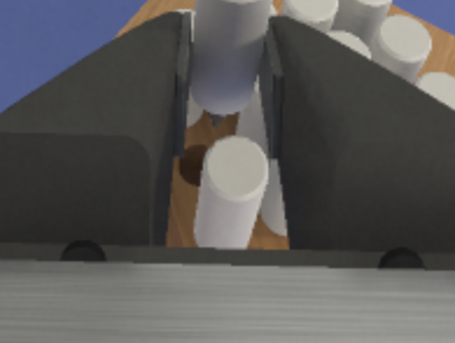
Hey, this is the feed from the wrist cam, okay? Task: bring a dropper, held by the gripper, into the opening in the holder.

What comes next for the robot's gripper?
Swing the dropper's rear end 2° toward the viewer, pivoting on its tip. Shift the dropper 3.0 mm to the left and 6.3 mm away from the viewer. Then slide it straight in.
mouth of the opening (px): [199, 164]
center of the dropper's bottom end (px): [215, 123]
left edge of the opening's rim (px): [178, 161]
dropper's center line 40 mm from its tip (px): [229, 30]
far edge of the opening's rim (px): [202, 144]
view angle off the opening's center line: 24°
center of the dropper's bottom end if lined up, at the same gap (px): [207, 99]
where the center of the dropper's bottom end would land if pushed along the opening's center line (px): [205, 186]
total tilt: 2°
